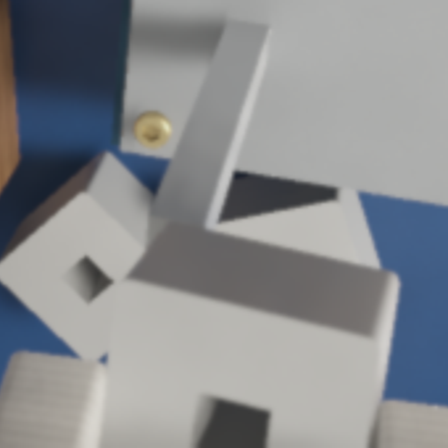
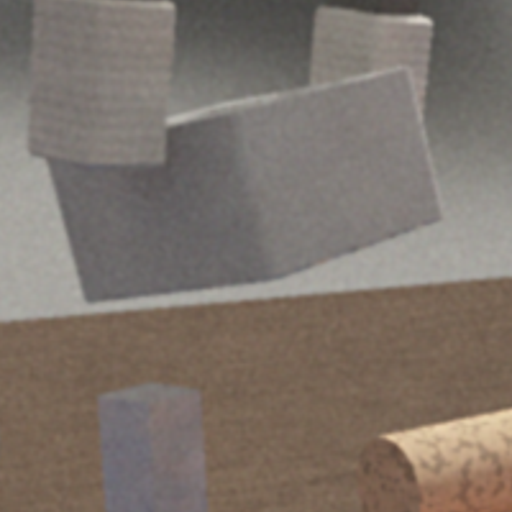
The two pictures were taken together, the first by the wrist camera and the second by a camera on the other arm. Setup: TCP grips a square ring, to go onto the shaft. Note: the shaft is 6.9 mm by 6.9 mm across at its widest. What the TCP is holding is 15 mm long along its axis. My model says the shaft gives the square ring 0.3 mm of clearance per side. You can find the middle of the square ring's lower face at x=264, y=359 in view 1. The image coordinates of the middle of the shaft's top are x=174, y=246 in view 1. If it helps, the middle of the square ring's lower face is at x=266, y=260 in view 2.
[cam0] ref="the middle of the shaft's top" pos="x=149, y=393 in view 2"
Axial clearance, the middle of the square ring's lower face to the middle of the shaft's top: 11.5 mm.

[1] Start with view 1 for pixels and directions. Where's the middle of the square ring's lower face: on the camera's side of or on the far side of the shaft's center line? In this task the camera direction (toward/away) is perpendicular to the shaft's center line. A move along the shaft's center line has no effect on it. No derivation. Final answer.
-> Far side
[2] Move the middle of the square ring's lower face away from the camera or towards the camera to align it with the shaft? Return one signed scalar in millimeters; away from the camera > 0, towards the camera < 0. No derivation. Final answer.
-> -2.2
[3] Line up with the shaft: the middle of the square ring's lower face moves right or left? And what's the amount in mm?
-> Left, 13.4 mm
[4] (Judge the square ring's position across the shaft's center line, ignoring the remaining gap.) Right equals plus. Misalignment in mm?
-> 13.4 mm
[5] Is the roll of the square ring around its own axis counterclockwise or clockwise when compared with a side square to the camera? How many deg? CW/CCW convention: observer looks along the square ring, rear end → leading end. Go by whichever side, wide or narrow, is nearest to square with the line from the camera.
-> Counterclockwise, 15°
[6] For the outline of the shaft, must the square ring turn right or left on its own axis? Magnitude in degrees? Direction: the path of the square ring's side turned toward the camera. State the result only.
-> 0°
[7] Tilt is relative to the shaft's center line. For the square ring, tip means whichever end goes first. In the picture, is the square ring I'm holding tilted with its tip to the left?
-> No
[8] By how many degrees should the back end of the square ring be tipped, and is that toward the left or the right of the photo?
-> 7°, toward the right.
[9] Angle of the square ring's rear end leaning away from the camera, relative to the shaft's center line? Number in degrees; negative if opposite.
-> -9
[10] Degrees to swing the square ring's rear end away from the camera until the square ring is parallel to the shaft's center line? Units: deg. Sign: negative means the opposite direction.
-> 9
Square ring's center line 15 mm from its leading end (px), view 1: x=230, y=434
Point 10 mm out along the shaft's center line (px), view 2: x=142, y=291
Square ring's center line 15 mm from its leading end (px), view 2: x=229, y=112
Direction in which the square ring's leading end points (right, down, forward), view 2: [0.21, 0.95, 0.22]
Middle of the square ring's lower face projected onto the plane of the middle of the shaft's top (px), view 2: x=272, y=373
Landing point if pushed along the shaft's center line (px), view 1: x=277, y=294
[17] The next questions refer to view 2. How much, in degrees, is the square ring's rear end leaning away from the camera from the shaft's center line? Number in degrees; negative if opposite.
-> 3
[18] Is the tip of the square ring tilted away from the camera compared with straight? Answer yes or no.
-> no
